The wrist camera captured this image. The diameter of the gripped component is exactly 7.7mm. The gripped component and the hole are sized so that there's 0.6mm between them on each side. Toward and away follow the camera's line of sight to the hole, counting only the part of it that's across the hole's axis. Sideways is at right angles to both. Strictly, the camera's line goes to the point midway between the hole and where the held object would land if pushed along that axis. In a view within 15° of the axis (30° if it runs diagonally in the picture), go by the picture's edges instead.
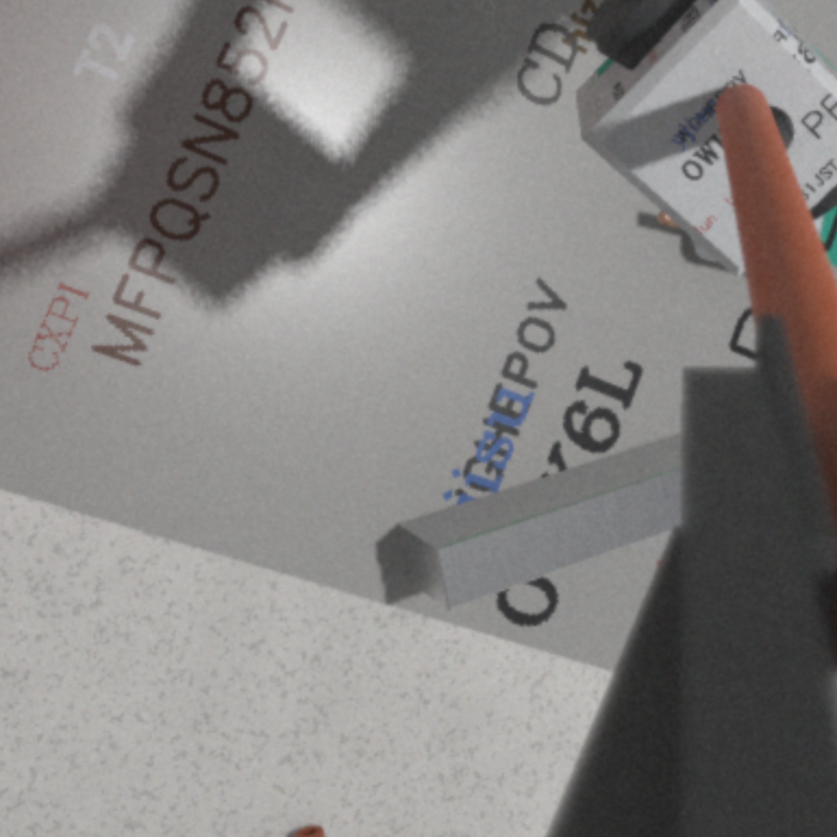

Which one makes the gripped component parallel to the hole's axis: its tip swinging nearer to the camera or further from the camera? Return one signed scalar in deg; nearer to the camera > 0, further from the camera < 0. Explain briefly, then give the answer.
If it were straight, the gripped component would be seen about 19° from end-on
It's seen about 11° from end-on
Its back end leans 19 - 11 = 8° nearer to the camera, so its tip points further from the camera
So: 8
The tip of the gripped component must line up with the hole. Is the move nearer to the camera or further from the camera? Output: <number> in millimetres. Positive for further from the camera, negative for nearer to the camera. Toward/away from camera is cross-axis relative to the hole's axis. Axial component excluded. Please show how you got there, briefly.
Tip at (742,109), hole at (765,133)
Gap along the axis ≈ 2.4 mm
Pushed straight in, it lands at (739,104)
Its miss has a component of 37.4 px nearer to the camera
Scale that way ≈ 6.3 px/mm
Offset = 37.4 / 6.3 = 5.9 mm
So: 5.9
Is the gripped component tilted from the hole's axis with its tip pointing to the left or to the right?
Right
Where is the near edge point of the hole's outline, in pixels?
(752,108)
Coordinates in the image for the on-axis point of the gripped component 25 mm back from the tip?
(752,144)
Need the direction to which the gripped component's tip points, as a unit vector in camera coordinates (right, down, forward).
[0.01, -0.28, 0.96]
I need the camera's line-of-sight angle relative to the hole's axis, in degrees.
21
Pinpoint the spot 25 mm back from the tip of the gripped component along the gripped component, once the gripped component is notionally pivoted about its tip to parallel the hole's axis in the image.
(770,166)
